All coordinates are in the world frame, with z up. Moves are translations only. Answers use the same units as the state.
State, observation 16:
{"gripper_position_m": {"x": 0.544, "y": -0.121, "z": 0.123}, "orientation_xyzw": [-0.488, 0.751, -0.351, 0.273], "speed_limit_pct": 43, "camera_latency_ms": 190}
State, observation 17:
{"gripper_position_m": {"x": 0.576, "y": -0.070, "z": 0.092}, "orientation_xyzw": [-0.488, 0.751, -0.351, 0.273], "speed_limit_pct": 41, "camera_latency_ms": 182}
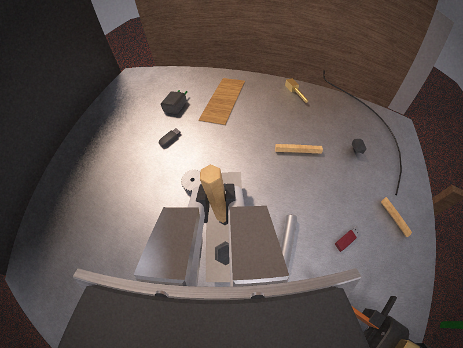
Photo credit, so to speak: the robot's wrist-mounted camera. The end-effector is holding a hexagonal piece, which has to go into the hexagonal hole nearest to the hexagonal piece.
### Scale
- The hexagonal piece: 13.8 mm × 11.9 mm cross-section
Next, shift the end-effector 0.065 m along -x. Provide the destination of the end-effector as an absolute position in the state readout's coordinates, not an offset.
{"x": 0.511, "y": -0.070, "z": 0.092}
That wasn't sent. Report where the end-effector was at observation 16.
{"x": 0.544, "y": -0.121, "z": 0.123}
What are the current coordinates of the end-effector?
{"x": 0.576, "y": -0.070, "z": 0.092}
